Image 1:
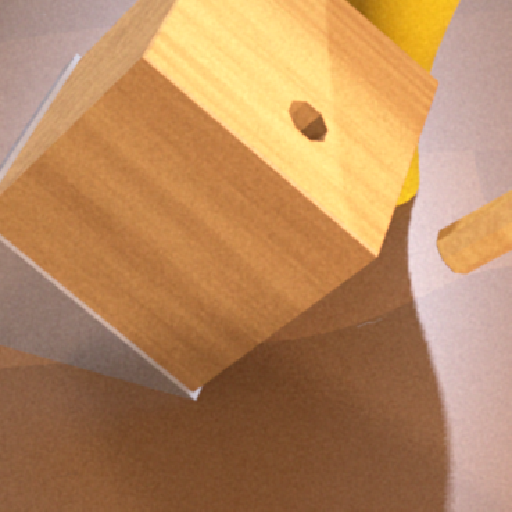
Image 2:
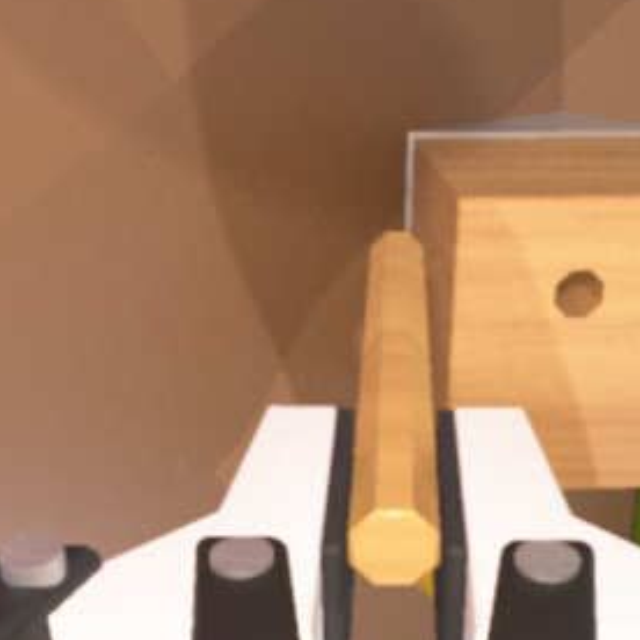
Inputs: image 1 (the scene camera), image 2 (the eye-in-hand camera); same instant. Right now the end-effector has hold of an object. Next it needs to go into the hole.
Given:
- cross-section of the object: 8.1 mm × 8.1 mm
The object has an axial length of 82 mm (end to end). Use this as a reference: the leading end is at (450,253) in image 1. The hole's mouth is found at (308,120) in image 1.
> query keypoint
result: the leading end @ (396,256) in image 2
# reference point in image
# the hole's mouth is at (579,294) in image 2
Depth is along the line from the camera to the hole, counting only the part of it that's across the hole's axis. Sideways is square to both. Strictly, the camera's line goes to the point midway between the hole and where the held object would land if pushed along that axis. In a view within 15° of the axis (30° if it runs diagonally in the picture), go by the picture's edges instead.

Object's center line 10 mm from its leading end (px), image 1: (497,227)
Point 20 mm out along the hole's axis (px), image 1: (385,55)
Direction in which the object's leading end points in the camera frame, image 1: [-0.65, 0.45, 0.61]
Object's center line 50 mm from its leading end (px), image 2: (395,394)
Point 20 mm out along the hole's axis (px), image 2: (616,336)
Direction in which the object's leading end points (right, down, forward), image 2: [0.03, -0.47, 0.88]
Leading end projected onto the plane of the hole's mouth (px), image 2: (393,248)
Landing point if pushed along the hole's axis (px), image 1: (433,265)

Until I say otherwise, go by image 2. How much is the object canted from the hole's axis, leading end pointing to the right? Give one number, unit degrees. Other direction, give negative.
+7.2

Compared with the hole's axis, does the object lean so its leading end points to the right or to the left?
Right

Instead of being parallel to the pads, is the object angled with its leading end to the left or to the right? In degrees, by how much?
0.0°

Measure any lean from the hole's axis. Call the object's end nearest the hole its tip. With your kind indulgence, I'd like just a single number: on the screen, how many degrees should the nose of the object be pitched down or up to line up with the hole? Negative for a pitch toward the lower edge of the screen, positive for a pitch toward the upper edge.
-2.0°

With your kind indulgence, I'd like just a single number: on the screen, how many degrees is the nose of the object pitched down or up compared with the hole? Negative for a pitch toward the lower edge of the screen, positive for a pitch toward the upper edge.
+2.0°

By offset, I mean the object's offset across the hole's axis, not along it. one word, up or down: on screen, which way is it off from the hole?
up

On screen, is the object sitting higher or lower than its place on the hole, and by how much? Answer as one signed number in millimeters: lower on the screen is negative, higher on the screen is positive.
+8.9 mm

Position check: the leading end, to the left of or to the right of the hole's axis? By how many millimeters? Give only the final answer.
Left, 31.8 mm

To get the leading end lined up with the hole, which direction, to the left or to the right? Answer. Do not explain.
Right
